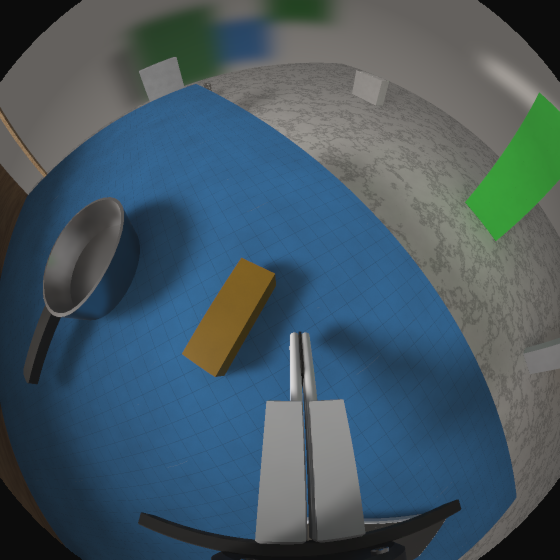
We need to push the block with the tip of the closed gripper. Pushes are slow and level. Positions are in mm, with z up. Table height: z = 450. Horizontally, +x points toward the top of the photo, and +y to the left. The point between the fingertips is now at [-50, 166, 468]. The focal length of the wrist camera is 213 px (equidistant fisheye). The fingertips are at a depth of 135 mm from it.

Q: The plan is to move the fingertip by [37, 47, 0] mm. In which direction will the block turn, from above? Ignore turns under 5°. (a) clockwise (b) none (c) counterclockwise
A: c

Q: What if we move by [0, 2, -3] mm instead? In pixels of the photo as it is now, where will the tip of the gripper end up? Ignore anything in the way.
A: [296, 340]
